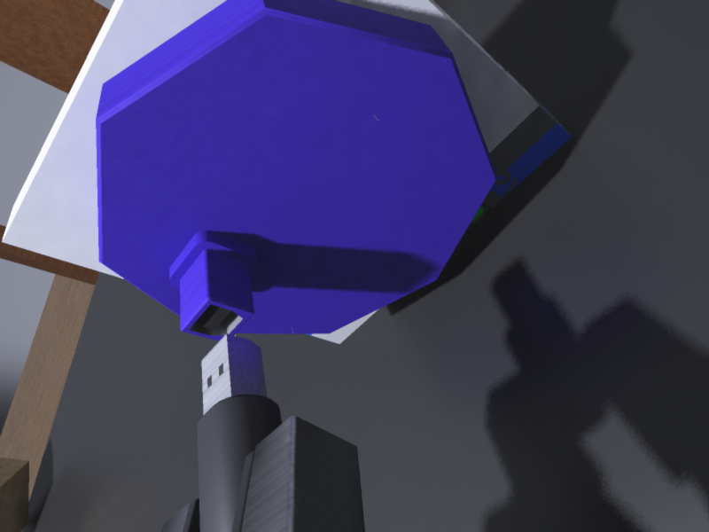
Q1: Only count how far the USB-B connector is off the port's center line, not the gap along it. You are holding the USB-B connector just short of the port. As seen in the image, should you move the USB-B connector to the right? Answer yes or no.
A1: No
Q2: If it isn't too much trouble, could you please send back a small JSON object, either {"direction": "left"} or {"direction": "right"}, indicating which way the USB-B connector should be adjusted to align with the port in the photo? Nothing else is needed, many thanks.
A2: {"direction": "left"}
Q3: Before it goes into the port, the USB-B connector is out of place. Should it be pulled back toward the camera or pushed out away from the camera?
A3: Pushed out
